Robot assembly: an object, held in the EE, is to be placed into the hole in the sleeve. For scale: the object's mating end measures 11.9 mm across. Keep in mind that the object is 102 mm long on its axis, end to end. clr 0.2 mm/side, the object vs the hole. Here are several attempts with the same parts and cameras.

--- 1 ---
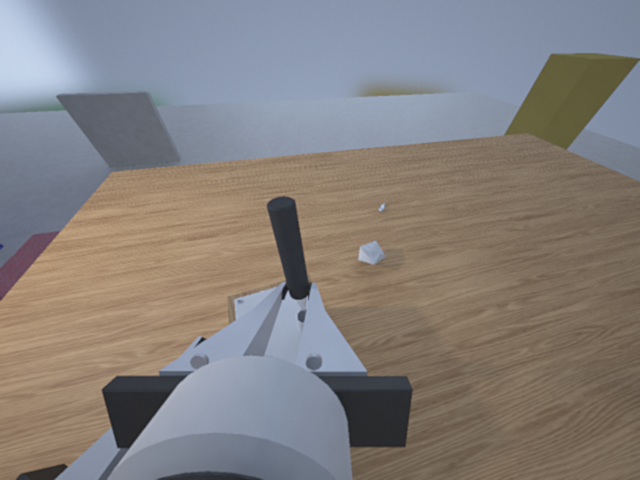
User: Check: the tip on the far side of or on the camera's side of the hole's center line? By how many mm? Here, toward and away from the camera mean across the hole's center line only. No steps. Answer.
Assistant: 0.0 mm
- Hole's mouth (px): (304, 316)

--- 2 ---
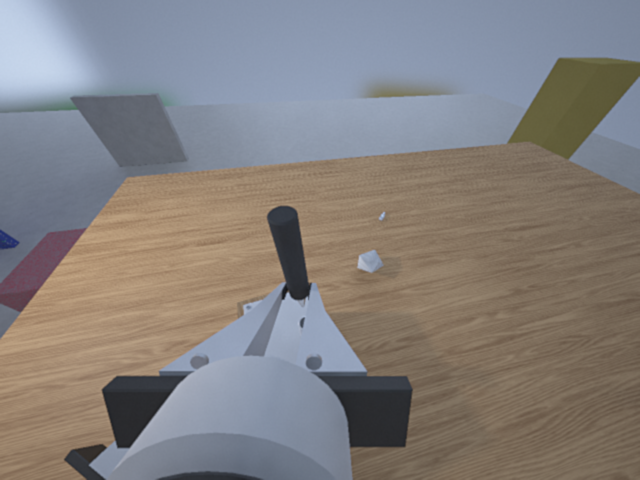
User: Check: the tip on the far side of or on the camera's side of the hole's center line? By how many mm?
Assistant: 1.9 mm to the camera's side
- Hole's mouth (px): (305, 322)

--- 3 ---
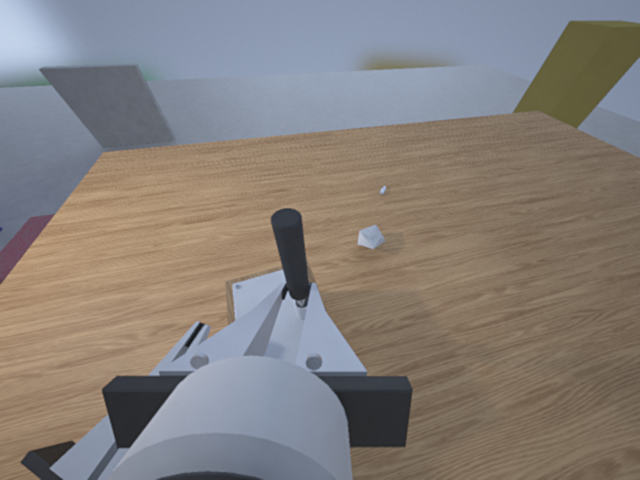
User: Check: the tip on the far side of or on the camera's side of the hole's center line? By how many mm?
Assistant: 3.8 mm to the camera's side
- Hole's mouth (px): (302, 301)

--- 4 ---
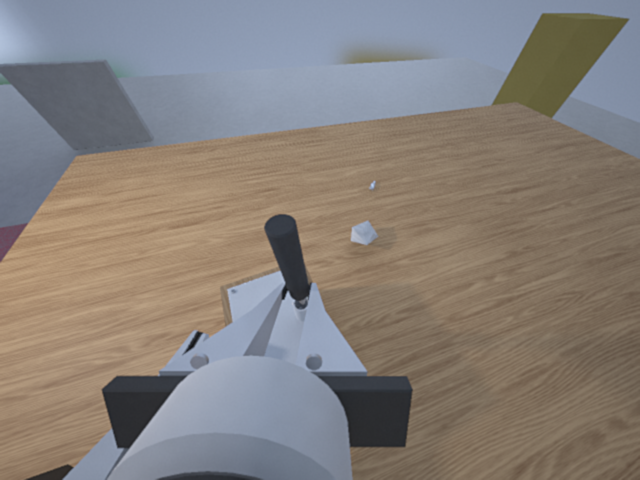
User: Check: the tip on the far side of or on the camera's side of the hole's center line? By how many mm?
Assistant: 0.9 mm to the camera's side
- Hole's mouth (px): (301, 302)

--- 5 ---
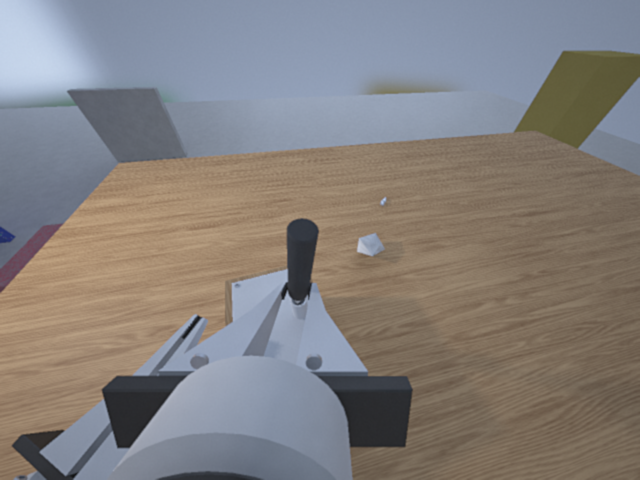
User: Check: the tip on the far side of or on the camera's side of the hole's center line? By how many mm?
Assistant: 4.2 mm to the camera's side
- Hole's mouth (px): (298, 298)

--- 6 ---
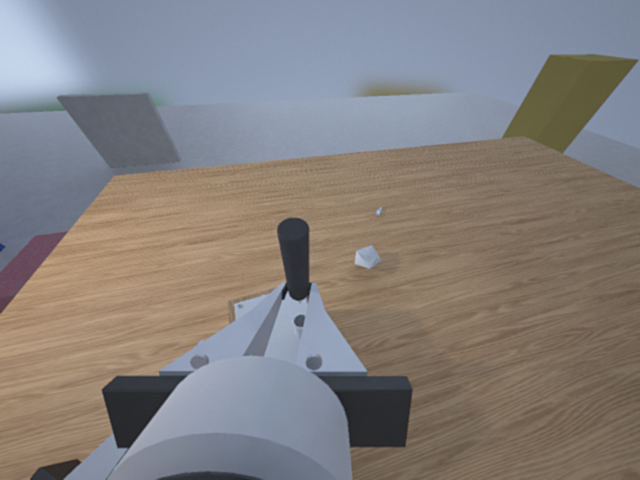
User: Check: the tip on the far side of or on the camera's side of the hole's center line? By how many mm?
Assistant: 5.8 mm to the far side
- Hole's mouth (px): (300, 320)

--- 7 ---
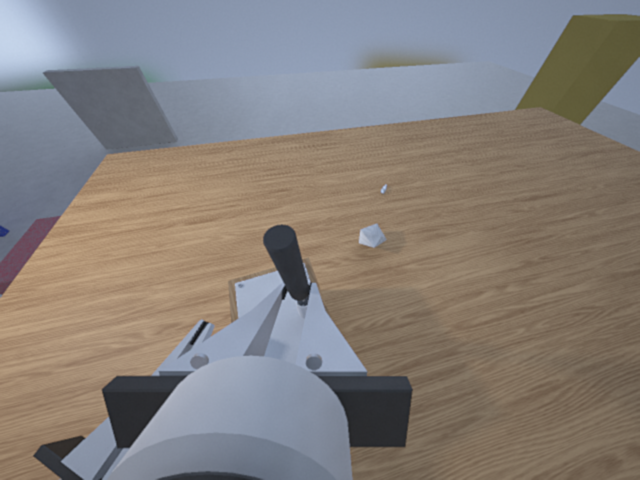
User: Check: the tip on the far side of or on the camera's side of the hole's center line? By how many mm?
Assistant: 1.4 mm to the camera's side
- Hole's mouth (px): (303, 299)

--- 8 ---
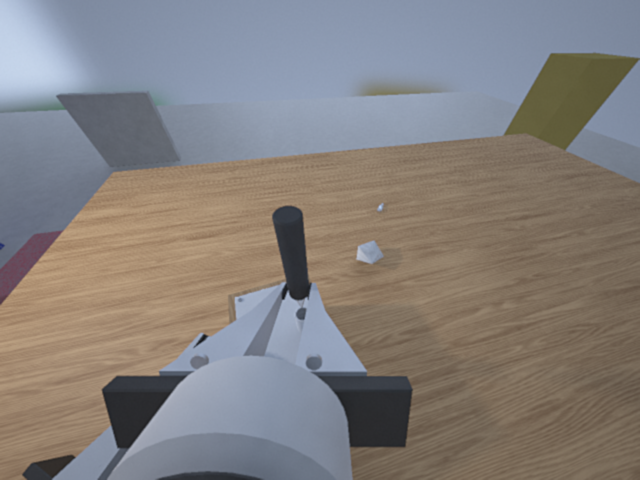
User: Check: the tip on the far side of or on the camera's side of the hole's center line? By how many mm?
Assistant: 0.0 mm
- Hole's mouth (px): (302, 313)
